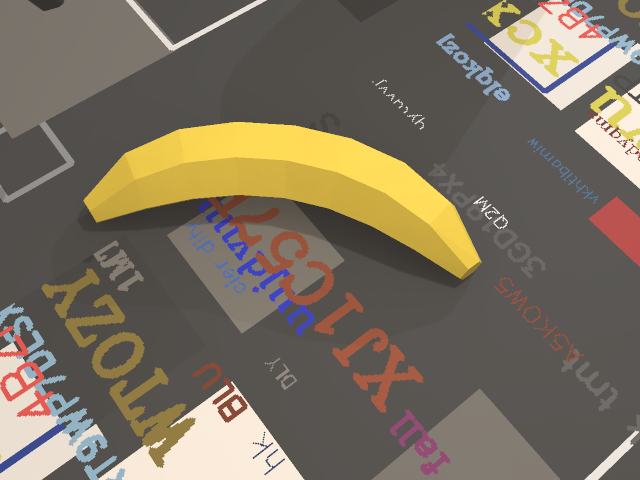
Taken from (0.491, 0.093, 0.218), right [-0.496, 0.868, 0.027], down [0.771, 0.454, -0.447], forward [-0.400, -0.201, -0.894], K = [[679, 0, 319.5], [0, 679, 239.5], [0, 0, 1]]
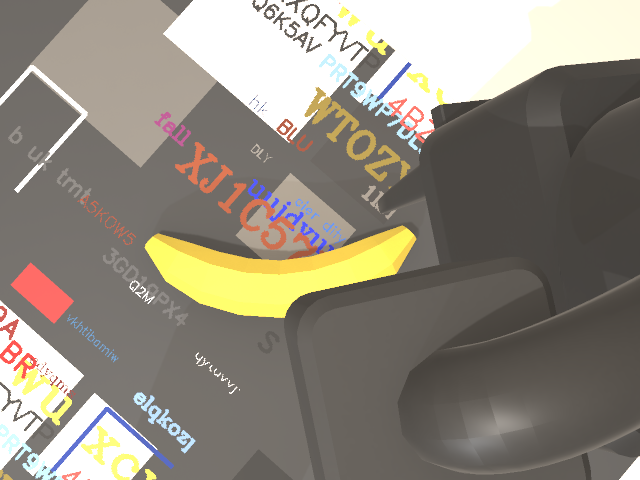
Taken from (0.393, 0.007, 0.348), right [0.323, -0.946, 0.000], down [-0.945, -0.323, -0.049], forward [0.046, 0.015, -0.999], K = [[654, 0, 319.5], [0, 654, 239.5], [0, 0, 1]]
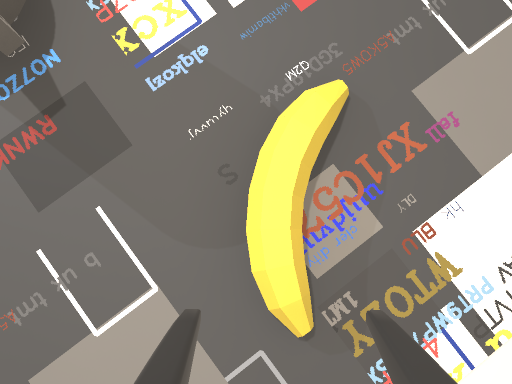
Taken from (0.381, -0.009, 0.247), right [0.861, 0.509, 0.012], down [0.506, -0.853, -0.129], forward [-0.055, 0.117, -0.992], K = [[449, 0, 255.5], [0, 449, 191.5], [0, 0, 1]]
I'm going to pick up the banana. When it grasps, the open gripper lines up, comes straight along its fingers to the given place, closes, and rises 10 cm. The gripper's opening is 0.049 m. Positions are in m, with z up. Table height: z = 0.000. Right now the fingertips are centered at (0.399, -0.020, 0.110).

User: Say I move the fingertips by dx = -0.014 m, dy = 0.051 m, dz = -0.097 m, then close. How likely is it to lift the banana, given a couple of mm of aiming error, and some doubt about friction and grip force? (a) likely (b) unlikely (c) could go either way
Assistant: c
